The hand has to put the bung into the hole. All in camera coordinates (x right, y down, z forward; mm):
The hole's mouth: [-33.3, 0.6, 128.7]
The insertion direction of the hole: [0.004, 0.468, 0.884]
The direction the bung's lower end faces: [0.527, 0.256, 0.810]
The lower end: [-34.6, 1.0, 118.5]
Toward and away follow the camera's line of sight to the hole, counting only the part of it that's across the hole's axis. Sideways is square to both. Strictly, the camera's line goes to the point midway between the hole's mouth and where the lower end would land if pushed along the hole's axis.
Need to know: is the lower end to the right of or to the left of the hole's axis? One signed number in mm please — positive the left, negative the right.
4

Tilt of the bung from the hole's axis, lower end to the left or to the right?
right

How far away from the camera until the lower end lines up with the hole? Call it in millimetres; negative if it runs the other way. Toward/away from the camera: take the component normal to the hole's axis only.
4
